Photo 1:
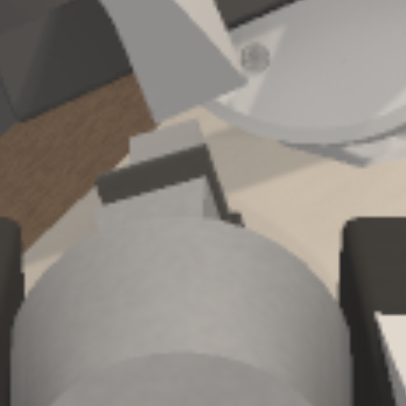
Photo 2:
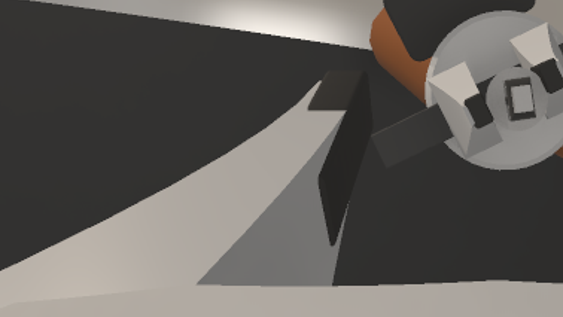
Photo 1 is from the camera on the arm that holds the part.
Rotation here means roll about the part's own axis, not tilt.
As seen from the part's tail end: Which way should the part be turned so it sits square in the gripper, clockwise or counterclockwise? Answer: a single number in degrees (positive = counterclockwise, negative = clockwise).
-17
